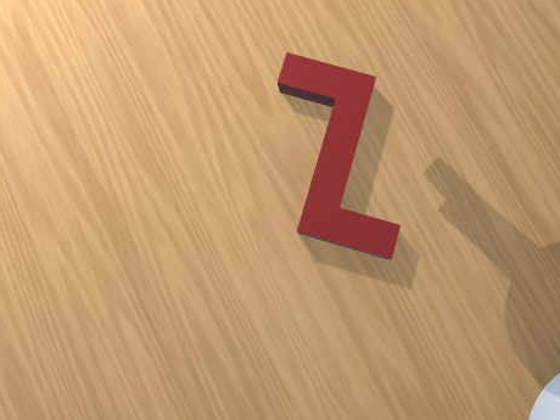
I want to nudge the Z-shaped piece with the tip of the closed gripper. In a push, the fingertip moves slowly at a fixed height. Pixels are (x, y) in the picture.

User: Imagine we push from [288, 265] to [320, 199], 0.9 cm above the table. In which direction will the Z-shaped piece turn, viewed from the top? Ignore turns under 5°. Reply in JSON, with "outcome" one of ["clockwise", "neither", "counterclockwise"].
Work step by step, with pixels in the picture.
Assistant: In the picture, it goes mostly up.
The center of mass is at [337, 155].
The push's line passes through the center of mass.
Pushing up, through the center of mass, slides it with almost no turn.
Answer: {"outcome": "neither"}
